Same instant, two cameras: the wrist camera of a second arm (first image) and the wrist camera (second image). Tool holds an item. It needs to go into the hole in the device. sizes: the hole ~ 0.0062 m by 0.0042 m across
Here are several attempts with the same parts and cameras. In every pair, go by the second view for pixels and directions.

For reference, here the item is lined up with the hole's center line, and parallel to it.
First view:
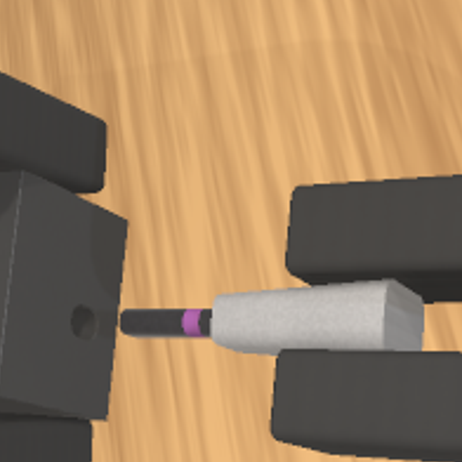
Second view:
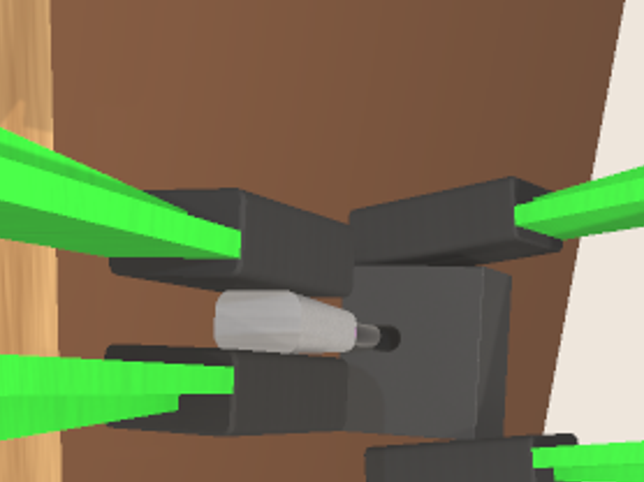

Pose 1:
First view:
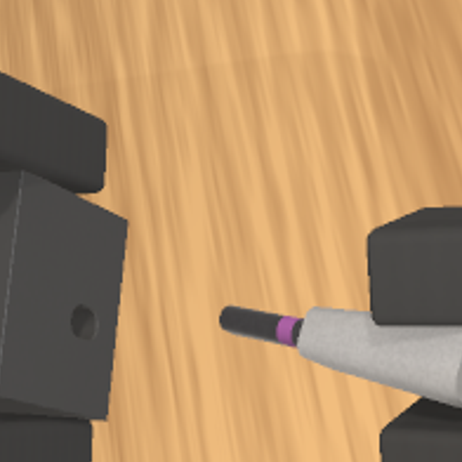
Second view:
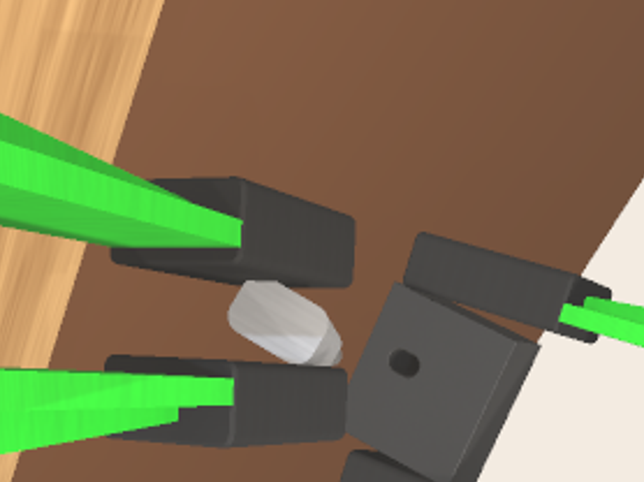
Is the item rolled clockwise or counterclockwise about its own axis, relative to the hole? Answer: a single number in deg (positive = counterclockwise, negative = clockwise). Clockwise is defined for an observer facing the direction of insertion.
-4
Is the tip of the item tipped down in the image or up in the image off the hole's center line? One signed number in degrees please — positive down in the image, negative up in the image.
+6
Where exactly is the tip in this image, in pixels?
[327, 352]
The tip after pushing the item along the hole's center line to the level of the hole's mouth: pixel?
[372, 356]

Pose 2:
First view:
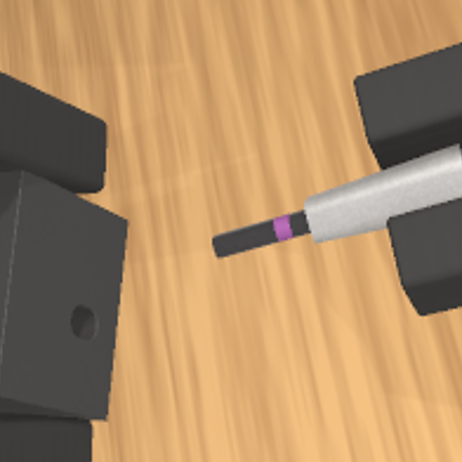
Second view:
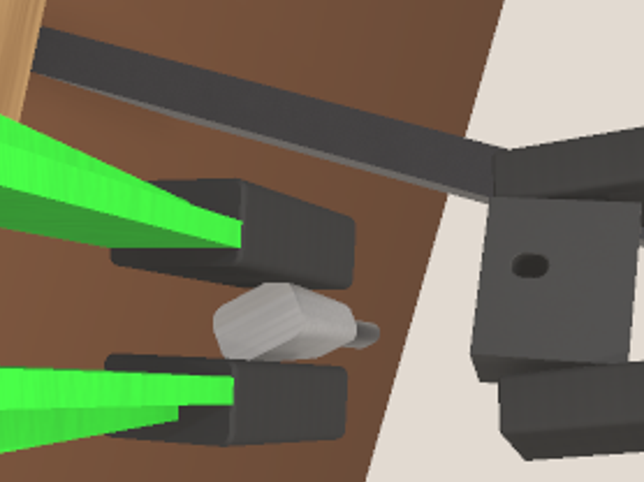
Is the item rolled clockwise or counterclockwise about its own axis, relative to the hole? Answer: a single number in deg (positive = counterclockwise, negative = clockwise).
+26
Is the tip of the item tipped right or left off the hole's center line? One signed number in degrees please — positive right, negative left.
+17
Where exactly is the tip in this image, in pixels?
[366, 335]
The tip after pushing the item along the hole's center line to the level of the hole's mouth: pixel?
[372, 346]
